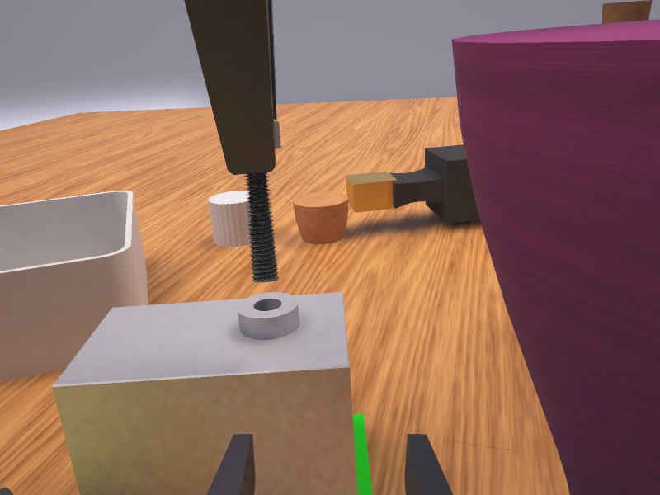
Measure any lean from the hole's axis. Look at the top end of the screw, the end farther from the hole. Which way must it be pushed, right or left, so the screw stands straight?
Left
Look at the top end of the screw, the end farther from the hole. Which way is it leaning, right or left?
Right
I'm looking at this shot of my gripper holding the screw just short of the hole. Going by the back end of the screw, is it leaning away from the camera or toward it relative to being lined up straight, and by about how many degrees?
Away from the camera, 13°
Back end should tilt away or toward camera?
toward
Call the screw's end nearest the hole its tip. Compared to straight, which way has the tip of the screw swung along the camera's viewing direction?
Toward the camera
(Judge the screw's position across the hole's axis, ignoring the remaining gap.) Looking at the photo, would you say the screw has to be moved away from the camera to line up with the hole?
Yes
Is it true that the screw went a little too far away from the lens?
No
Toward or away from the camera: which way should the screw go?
Away from the camera
